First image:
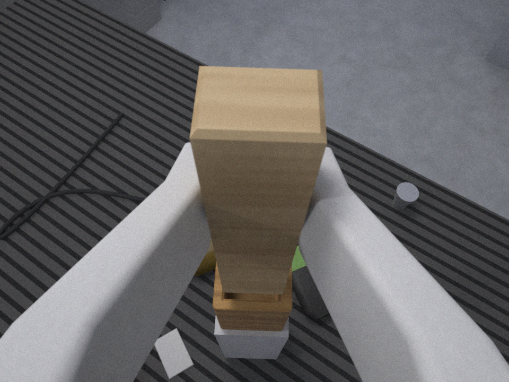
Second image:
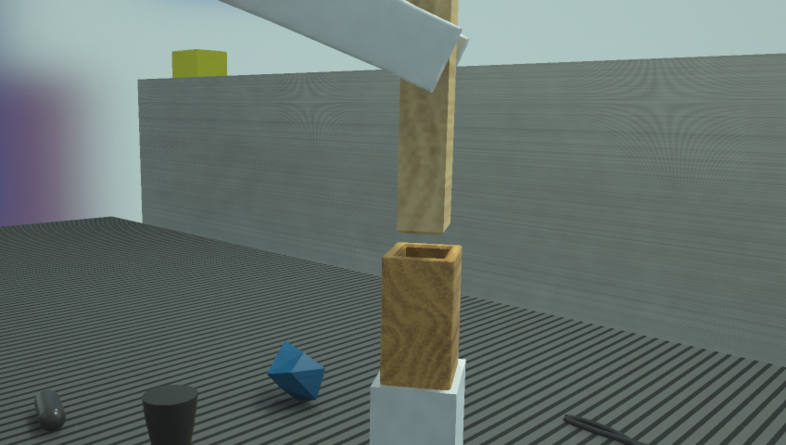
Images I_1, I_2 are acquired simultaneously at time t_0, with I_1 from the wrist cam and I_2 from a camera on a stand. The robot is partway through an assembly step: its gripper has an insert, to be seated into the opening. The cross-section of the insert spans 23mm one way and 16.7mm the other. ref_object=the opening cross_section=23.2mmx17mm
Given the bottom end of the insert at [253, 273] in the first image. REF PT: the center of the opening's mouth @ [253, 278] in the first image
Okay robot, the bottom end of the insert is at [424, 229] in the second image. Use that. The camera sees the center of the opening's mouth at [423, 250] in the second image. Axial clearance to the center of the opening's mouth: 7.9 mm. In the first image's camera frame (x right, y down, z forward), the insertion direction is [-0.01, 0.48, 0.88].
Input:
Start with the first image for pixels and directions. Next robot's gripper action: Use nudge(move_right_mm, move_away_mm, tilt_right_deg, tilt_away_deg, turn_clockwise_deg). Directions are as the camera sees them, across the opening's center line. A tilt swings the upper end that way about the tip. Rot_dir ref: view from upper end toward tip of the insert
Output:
nudge(0.0, 0.0, 0, 0, 0)
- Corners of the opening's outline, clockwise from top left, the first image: [226, 258], [281, 260], [281, 300], [223, 298]
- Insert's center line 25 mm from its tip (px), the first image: [254, 251]
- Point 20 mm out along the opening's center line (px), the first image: [253, 263]
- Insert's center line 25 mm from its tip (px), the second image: [426, 161]
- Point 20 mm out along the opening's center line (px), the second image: [425, 197]
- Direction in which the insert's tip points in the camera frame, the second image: [-0.02, 0.99, 0.15]
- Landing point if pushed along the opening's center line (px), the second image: [423, 250]
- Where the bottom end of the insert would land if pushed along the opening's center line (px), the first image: [253, 278]
